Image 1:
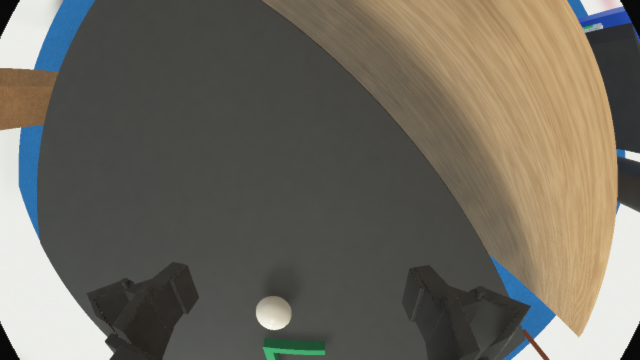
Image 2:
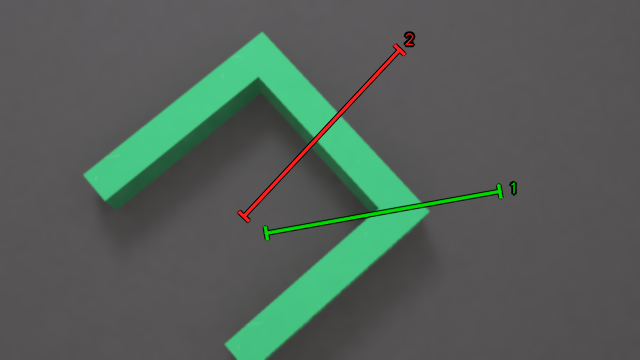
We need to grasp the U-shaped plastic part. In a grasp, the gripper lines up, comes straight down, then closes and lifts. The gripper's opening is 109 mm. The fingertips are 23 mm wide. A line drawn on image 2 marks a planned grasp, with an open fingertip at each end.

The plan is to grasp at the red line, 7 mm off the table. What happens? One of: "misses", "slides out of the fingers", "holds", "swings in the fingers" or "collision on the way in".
holds
